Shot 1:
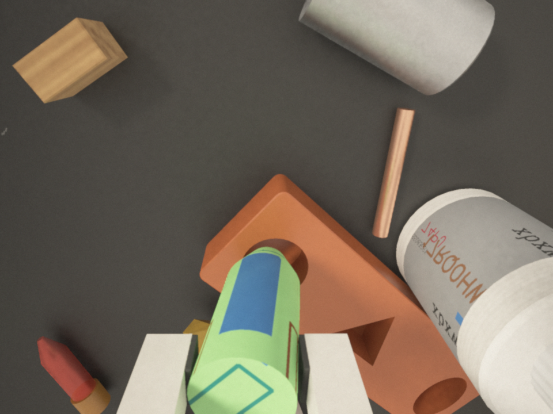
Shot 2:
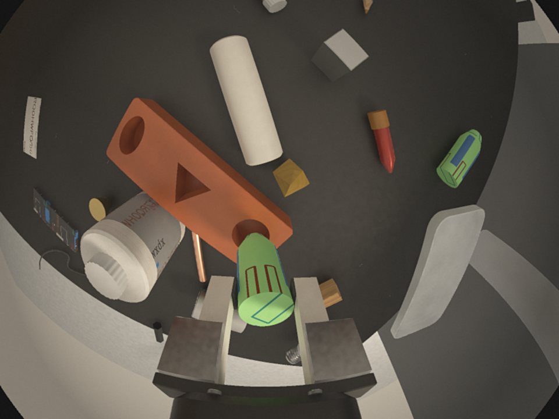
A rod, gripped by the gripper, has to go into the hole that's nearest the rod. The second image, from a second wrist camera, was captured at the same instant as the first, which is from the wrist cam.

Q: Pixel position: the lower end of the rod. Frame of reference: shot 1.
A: (267, 263)
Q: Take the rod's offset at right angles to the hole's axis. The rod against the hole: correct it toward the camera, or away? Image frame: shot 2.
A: toward the camera
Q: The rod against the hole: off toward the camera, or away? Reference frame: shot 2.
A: away
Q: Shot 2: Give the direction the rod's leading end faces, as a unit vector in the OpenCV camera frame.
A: [-0.18, -0.40, 0.90]
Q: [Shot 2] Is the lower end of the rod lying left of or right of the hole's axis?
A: right
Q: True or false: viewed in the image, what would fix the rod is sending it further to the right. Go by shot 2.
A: False
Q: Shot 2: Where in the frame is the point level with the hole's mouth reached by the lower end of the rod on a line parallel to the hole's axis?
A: (255, 240)
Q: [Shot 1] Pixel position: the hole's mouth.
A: (274, 268)
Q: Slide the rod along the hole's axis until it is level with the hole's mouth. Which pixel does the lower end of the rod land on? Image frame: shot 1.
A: (267, 261)
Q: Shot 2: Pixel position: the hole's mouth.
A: (250, 236)
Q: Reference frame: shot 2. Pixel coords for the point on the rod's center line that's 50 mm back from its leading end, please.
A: (261, 284)
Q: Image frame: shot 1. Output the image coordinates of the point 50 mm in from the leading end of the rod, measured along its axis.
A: (252, 343)
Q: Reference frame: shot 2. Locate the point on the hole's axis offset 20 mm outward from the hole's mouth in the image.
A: (248, 250)
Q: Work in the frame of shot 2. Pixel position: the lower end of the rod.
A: (255, 241)
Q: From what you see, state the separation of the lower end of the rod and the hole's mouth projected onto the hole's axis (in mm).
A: 2.2 mm
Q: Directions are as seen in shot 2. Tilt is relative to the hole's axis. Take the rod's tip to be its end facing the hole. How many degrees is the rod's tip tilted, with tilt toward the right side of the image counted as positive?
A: -7.4°
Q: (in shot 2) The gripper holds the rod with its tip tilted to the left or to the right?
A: The tip is tilted to the left.
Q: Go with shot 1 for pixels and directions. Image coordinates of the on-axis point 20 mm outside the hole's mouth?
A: (277, 294)
